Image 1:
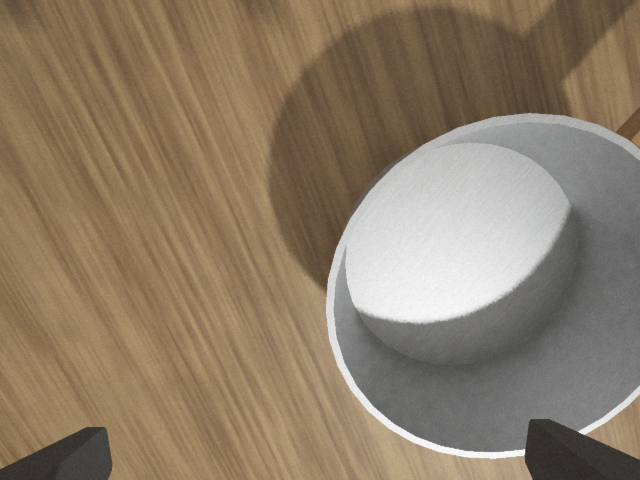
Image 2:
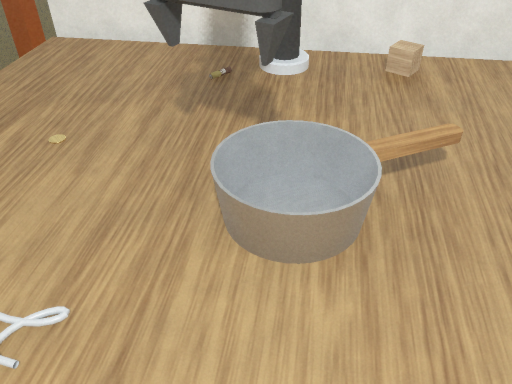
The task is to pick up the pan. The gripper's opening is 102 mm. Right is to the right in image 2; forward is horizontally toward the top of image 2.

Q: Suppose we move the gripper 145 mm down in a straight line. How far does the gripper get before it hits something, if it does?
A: About 136 mm
